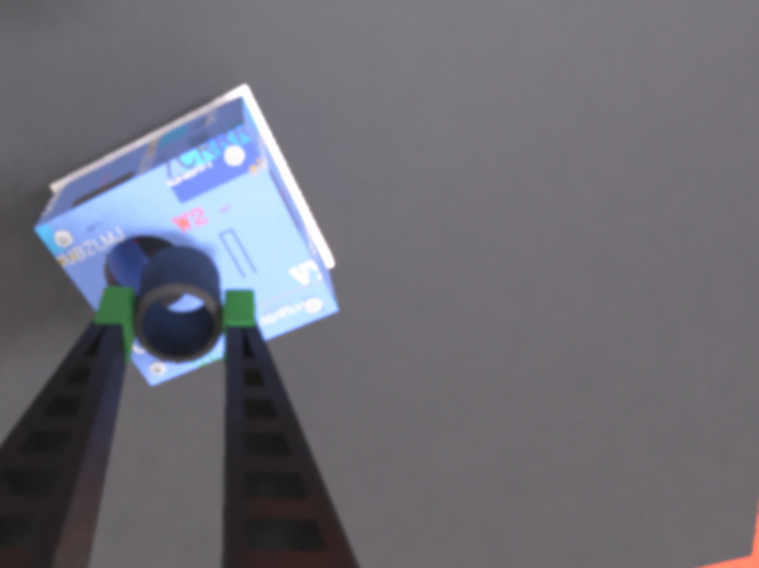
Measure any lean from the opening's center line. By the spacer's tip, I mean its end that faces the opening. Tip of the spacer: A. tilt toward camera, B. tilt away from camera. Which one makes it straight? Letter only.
A
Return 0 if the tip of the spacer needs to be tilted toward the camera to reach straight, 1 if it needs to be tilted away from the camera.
0
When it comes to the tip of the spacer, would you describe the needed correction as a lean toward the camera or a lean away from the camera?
Toward
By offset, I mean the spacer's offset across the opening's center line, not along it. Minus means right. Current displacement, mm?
-9.0 mm
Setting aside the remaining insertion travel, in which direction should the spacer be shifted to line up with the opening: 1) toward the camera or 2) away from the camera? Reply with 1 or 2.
2
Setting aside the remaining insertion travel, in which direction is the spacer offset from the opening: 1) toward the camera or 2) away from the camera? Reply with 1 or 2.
1
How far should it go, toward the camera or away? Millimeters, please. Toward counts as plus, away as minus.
-6.2 mm
